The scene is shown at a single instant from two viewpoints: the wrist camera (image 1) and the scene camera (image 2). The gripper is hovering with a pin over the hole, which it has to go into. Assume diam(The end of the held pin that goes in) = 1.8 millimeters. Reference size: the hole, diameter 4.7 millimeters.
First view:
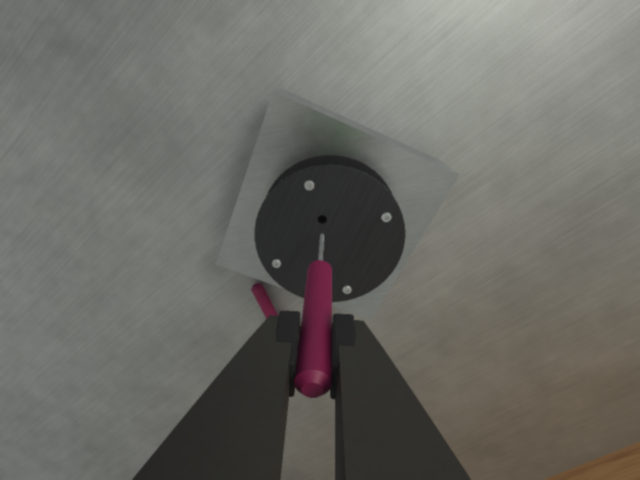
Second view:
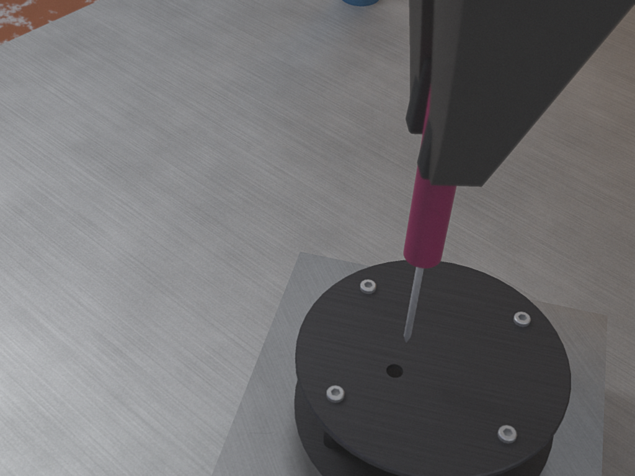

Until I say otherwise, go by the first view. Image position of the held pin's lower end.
(322, 233)
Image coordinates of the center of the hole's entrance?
(322, 219)
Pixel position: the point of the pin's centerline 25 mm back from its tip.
(320, 259)
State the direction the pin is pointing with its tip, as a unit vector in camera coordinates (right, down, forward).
[0.03, -0.44, 0.90]
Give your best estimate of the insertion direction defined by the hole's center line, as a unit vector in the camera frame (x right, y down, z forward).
[0.02, -0.43, 0.90]
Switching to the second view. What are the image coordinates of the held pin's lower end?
(406, 342)
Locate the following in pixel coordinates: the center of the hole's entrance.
(394, 370)
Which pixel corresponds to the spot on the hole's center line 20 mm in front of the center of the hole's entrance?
(401, 323)
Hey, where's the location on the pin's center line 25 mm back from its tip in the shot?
(418, 278)
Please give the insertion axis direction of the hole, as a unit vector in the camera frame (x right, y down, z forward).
[-0.03, 0.72, 0.70]
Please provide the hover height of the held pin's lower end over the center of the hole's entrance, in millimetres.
12
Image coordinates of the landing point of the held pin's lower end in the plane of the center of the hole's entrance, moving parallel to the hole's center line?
(401, 369)
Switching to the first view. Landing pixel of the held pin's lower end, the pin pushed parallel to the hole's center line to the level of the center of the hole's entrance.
(322, 223)
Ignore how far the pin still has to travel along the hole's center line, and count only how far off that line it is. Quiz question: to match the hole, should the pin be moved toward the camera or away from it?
Toward it
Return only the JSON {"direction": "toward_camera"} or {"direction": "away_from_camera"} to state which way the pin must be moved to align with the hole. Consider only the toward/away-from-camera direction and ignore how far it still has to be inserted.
{"direction": "toward_camera"}
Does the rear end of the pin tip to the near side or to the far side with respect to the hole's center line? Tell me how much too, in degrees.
0.9° to the far side
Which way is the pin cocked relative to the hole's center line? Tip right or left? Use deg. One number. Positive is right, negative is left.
0.6
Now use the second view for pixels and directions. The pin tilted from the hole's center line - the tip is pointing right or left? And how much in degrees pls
1.1° left
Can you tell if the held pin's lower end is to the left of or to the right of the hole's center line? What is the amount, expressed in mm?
2 mm right
